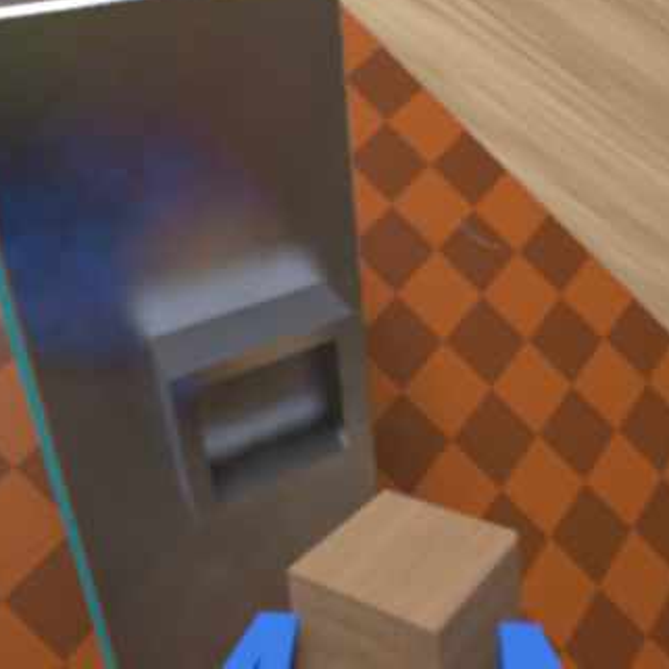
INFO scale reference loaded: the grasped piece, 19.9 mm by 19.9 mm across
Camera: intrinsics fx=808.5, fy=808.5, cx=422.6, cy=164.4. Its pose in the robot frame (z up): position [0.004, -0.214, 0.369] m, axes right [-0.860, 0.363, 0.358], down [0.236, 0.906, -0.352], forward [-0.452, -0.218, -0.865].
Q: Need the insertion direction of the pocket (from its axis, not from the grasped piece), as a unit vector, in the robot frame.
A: [0.00, -0.66, -0.75]
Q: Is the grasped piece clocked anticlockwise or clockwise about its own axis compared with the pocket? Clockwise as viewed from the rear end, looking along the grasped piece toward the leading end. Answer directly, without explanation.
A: clockwise
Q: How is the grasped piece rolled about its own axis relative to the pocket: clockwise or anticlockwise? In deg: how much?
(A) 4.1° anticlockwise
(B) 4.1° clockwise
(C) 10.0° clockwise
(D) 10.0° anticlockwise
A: C
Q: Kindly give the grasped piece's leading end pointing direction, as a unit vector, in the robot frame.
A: [0.45, -0.45, -0.77]
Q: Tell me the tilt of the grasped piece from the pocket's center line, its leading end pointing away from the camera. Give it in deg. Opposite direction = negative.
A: 2.4
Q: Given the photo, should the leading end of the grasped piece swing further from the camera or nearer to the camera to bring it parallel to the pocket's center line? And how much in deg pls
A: nearer, 2.4°
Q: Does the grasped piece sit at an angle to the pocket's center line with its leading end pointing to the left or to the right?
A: left
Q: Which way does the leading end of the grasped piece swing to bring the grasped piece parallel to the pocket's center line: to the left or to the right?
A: right
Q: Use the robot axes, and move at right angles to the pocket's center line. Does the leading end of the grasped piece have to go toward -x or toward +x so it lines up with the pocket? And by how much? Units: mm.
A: -x, 0.5 mm
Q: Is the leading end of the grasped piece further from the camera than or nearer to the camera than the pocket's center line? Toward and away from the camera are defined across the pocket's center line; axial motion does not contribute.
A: further
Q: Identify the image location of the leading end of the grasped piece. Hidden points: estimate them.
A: (343, 594)
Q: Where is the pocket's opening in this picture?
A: (276, 421)
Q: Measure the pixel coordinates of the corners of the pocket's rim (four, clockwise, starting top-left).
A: (194, 390), (336, 338), (347, 448), (216, 505)
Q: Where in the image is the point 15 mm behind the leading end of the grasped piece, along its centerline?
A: (437, 634)
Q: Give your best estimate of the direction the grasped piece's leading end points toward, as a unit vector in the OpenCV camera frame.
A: [-0.83, -0.03, 0.56]
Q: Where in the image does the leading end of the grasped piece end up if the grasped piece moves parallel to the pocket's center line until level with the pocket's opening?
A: (282, 487)
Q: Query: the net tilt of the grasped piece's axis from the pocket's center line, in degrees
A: 29.0°
